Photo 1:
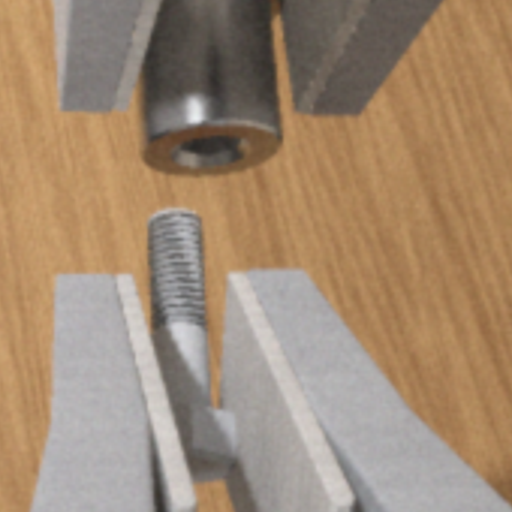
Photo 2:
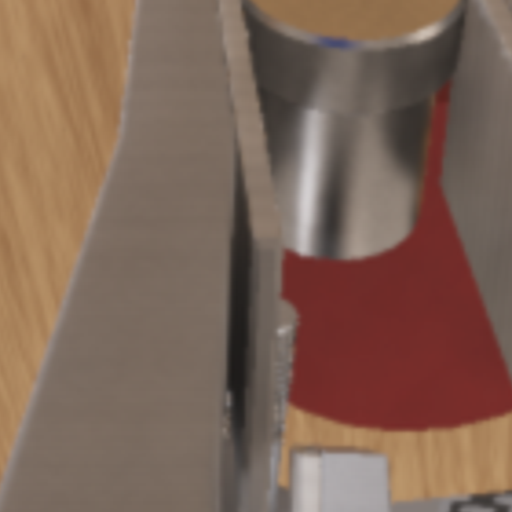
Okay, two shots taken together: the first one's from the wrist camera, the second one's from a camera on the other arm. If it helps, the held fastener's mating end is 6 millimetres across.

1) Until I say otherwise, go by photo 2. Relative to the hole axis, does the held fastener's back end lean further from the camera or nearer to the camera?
nearer

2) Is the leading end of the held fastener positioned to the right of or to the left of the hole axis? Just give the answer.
left

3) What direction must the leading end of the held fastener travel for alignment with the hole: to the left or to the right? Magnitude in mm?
right, 5.0 mm

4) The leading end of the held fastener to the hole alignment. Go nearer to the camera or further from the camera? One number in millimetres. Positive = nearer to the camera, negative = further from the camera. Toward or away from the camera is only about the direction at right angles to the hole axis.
-5.2

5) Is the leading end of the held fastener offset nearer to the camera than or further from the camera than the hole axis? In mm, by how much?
nearer, 5.2 mm
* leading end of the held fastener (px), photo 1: (174, 221)
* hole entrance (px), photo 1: (210, 152)
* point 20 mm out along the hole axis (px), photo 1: (223, 321)
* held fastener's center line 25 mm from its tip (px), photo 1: (183, 439)
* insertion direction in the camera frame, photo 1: [-0.01, -0.96, 0.27]
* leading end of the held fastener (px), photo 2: (266, 312)
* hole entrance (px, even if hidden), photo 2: (329, 199)
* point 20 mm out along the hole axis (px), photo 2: (316, 352)
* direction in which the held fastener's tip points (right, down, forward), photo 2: [0.05, -0.92, -0.40]
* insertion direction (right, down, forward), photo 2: [-0.01, -0.84, -0.55]
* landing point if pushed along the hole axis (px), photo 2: (271, 232)
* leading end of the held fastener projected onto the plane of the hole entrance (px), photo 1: (168, 136)

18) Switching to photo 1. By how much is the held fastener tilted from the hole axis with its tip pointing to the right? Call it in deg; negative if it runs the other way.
1

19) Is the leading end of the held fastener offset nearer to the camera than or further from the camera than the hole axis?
nearer

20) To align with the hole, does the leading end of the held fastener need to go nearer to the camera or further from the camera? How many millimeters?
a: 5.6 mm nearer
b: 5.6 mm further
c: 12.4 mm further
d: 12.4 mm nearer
b
